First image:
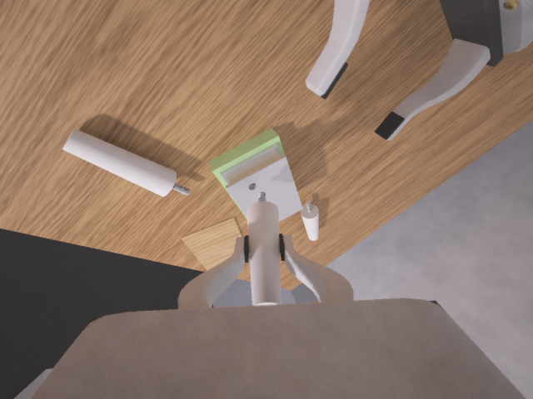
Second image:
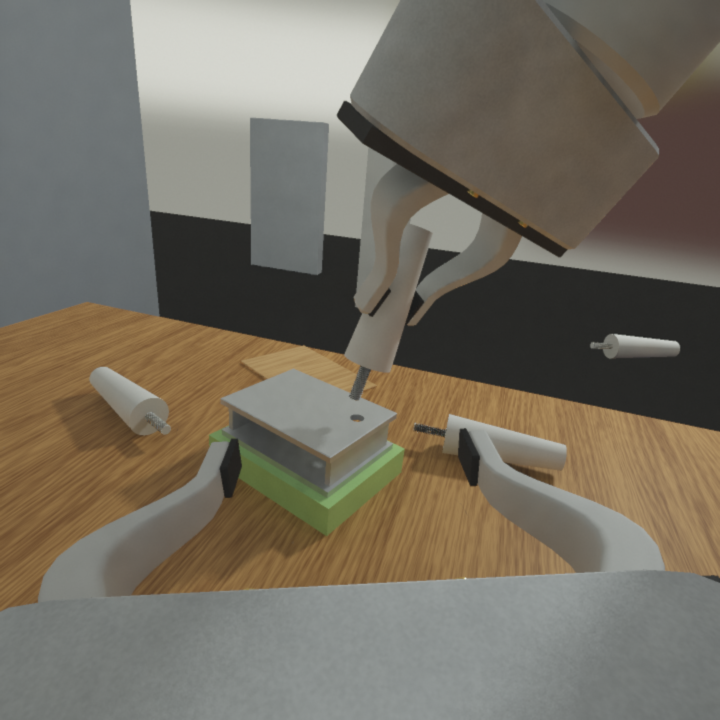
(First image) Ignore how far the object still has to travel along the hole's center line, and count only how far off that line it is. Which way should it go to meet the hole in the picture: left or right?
Left
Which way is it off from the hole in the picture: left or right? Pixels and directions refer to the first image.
Right
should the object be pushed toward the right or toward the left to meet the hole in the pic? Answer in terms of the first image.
toward the left
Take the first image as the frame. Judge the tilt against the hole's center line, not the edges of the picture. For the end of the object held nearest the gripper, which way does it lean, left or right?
left
